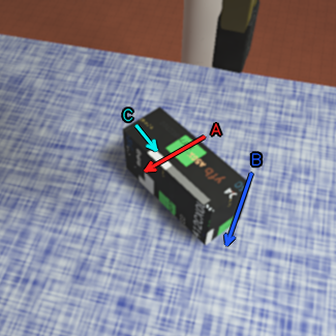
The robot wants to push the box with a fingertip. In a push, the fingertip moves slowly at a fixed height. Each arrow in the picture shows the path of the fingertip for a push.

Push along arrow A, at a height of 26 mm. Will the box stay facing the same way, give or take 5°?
No
